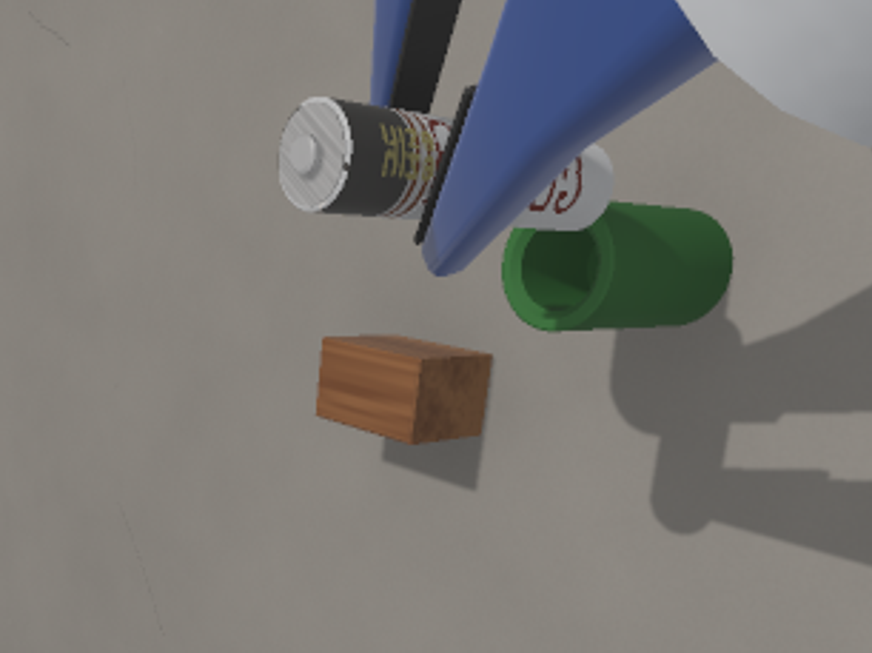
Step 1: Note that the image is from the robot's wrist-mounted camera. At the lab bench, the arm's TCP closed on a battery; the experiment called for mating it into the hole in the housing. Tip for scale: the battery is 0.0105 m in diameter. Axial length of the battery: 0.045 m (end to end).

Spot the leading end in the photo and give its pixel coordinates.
(577, 187)
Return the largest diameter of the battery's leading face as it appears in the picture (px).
88 px
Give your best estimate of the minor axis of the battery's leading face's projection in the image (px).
69 px
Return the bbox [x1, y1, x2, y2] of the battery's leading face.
[542, 143, 613, 229]
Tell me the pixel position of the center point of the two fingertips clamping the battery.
(416, 191)
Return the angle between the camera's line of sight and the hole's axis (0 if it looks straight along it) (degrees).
34.5 degrees
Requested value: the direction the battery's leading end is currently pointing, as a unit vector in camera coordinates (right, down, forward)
[0.78, -0.14, 0.61]
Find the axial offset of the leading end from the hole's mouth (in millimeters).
6.7 mm
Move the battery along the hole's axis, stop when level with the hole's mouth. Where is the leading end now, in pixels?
(607, 190)
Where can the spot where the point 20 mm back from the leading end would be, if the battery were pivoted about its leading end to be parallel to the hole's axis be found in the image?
(473, 175)
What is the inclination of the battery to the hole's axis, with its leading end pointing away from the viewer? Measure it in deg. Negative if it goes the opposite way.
-0.7
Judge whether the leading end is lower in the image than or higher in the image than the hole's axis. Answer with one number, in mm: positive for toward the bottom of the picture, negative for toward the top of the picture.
-9.8
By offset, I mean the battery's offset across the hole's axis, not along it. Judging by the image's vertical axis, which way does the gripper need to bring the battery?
Down
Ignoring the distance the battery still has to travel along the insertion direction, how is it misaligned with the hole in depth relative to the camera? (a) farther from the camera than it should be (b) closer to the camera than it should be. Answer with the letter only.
b
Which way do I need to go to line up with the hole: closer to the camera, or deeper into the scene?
Deeper into the scene.
